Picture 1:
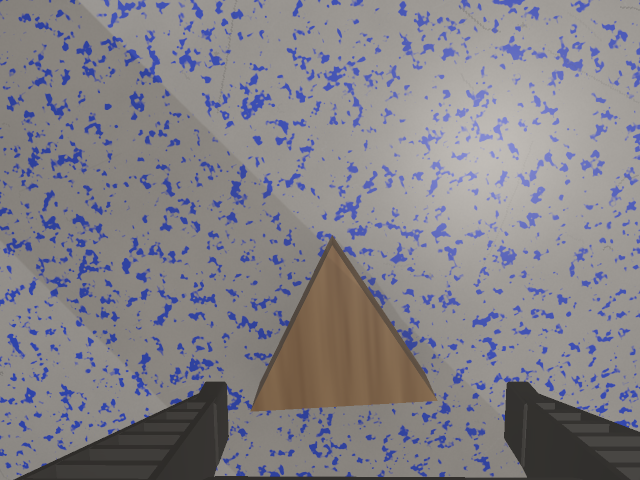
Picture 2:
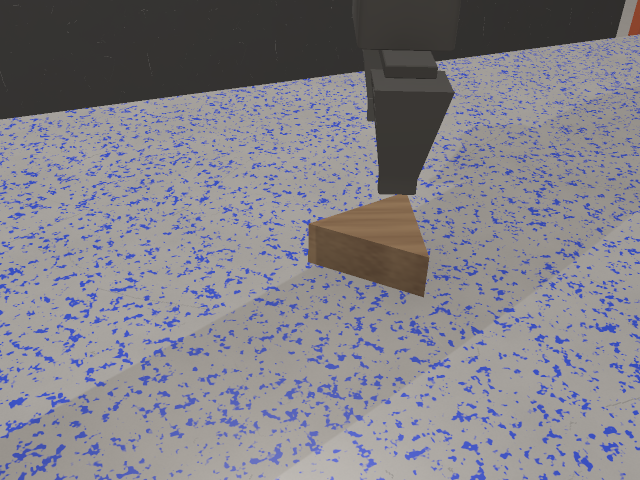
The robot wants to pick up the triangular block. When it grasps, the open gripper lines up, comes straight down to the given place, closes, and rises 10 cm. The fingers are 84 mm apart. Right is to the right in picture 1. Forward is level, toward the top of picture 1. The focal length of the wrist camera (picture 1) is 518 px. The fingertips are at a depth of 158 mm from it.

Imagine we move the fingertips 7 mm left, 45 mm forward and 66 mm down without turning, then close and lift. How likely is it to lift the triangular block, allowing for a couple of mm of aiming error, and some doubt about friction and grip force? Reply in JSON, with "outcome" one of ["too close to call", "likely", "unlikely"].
{"outcome": "too close to call"}
